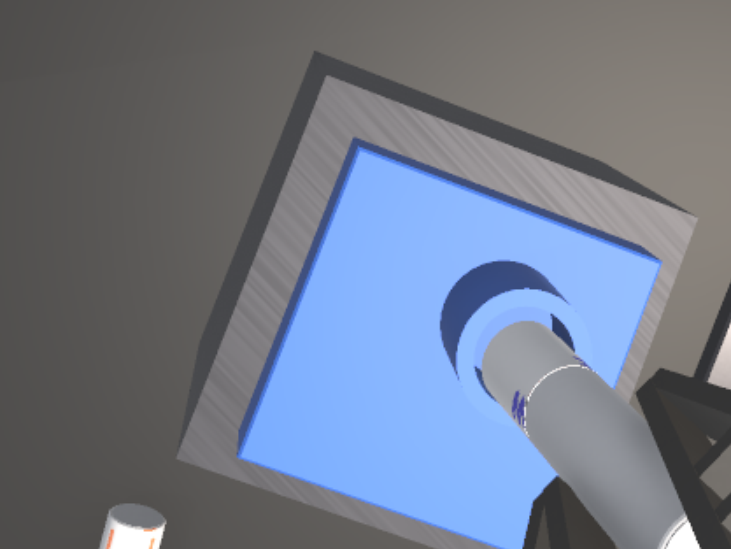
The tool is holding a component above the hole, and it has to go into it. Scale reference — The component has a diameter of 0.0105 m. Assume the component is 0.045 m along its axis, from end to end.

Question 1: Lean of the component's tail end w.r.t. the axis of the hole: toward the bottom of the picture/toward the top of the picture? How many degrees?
Down, 7°
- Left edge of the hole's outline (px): [474, 359]

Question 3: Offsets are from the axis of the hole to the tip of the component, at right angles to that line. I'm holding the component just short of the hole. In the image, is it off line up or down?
up

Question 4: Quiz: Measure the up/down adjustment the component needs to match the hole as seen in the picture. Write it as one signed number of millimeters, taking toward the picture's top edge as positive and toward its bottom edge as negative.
-1.6 mm

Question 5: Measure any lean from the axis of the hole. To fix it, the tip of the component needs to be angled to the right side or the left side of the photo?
It needs to be angled to the right side.

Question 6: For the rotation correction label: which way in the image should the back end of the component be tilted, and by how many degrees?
Left, 11°
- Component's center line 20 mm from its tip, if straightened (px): [557, 418]
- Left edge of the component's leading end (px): [481, 366]
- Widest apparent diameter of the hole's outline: 104 px
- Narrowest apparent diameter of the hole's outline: 99 px
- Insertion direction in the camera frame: [-0.12, 0.01, 0.99]
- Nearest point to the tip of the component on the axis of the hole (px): [534, 373]
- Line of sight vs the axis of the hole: 20°
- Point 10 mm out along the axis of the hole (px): [541, 383]
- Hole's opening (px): [524, 358]
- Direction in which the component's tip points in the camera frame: [-0.31, -0.11, 0.95]

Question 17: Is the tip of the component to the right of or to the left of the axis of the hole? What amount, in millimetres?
Left, 1.7 mm
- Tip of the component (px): [520, 361]
